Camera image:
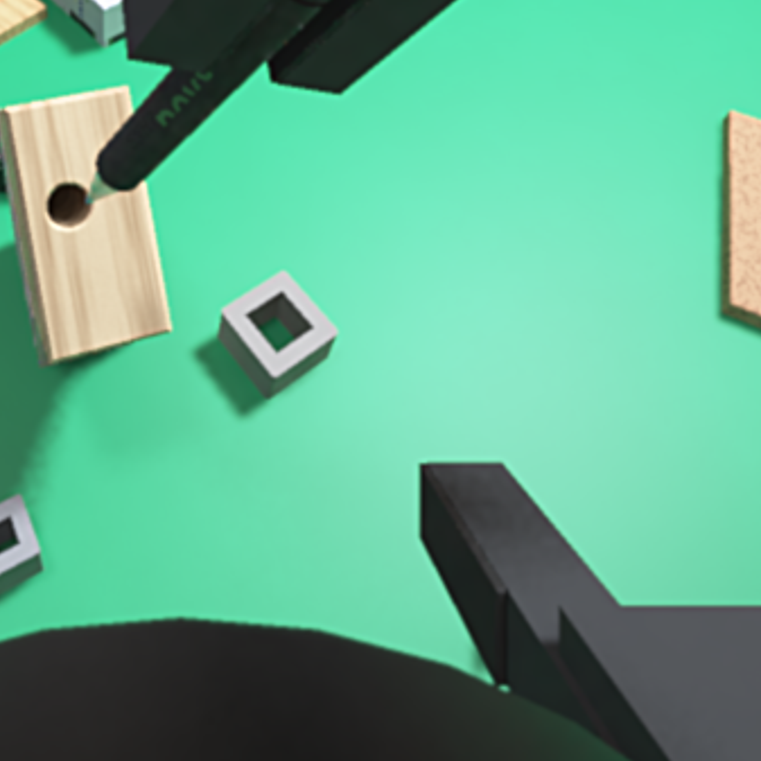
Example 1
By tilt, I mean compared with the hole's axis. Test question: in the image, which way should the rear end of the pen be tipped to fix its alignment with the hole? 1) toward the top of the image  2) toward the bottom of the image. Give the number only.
2
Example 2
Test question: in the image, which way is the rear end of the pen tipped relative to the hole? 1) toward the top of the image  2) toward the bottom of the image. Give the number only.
1
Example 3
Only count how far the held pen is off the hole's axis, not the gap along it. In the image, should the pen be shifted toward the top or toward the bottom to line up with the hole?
Toward the bottom
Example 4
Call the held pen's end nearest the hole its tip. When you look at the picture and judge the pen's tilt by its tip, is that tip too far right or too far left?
The tip is too far left.
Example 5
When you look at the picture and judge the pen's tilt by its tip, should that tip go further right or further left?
The tip should go further right.
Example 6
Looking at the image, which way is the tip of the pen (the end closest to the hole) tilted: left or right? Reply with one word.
left
